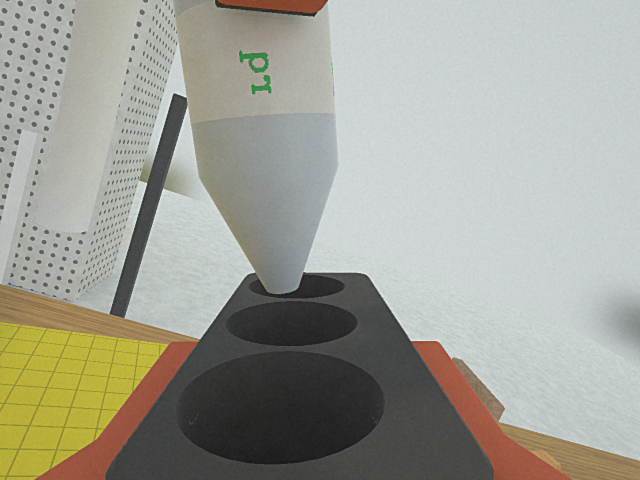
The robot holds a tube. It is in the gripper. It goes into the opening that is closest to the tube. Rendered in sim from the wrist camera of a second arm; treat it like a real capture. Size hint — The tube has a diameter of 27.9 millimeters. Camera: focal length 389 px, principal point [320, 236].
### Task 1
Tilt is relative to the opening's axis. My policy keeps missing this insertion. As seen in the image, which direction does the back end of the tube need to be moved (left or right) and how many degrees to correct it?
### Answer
Right, 5.5 degrees

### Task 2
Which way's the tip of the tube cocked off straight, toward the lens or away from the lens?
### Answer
Away

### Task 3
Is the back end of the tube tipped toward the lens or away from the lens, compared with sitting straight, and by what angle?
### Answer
Toward the lens, 5.3°

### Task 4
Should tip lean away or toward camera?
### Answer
toward

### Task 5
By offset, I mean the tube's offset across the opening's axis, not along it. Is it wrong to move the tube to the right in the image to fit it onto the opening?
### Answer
No

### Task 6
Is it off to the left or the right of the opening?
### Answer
left

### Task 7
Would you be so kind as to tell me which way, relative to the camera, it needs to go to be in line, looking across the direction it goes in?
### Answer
Away from the camera

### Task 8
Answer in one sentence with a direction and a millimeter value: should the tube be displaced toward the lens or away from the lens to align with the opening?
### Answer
It should be displaced 2.7 mm away from the lens.
